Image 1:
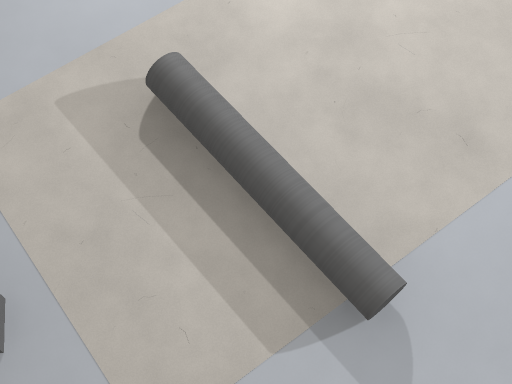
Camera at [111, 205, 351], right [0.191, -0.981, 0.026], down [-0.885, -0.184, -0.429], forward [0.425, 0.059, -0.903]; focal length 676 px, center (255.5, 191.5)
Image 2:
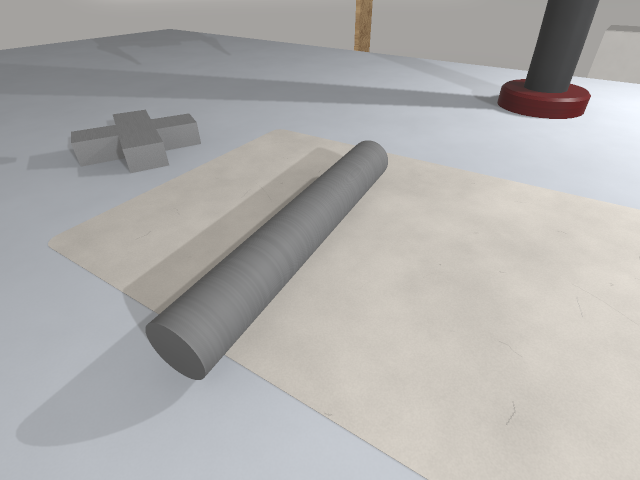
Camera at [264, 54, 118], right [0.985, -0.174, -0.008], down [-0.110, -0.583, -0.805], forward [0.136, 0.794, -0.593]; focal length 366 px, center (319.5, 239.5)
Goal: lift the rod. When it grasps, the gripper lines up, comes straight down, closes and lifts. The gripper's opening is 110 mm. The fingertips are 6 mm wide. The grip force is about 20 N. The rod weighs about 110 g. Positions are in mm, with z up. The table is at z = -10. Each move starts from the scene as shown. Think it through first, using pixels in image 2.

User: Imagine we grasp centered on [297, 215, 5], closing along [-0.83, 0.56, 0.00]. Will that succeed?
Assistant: Open fingertips: [243, 208] and [432, 254]
Their height above the table: 15 mm
Way in: clear.
The fingers overlap it by 14 mm from their tips.
Width at the pads: 28 mm
Once gripped, the pads press on it about 5° from head-on.
Weight: about 110 g
Center of mass: [304, 223], 1 mm horizontally from the middle of where it's gripped
The pads can hold that.
Answer: Yes.

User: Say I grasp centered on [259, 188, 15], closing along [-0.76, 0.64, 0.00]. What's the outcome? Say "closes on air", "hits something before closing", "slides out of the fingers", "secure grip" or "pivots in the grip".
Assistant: Open fingertips: [173, 219] and [370, 294]
Their height above the table: 25 mm
Way in: clear.
The fingers overlap it by 4 mm from their tips.
They meet a corner or a slope.
That's too steep for friction to hold.
Answer: slides out of the fingers

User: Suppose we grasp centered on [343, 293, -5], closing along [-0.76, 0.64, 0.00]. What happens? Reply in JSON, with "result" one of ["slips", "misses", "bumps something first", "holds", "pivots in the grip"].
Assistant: Open fingertips: [307, 159] and [444, 192]
Their height above the table: 5 mm
Way in: clear.
The fingers overlap it by 24 mm from their tips.
Width at the pads: 28 mm
Once gripped, the pads press on it head-on.
Weight: about 110 g
Center of mass: [304, 223], 91 mm horizontally from the middle of where it's gripped
The pads can hold that.
Answer: {"result": "holds"}

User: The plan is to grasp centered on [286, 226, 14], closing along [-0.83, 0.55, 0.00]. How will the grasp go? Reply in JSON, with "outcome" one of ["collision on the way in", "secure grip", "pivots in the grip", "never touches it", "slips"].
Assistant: Open fingertips: [223, 187] and [406, 228]
Their height above the table: 24 mm
Way in: clear.
The fingers overlap it by 5 mm from their tips.
They meet a corner or a slope.
That's too steep for friction to hold.
Answer: {"outcome": "slips"}

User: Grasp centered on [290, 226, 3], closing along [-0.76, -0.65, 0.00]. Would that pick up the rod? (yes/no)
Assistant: Open fingertips: [237, 271] and [367, 185]
Their height above the table: 13 mm
Way in: a finger hits the rod at [236, 251].
Answer: no

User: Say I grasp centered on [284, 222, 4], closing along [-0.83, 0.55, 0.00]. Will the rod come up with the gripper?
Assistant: Open fingertips: [222, 205] and [402, 249]
Their height above the table: 14 mm
Way in: clear.
The fingers overlap it by 15 mm from their tips.
Width at the pads: 28 mm
Once gripped, the pads press on it about 5° from head-on.
Weight: about 110 g
Center of mass: [304, 223], 1 mm horizontally from the middle of where it's gripped
The pads can hold that.
Answer: Yes

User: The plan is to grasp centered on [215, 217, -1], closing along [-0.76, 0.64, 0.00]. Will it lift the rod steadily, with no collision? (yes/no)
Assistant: Open fingertips: [109, 223] and [258, 288]
Their height above the table: 9 mm
Way in: a finger hits the rod at [250, 259].
Answer: no
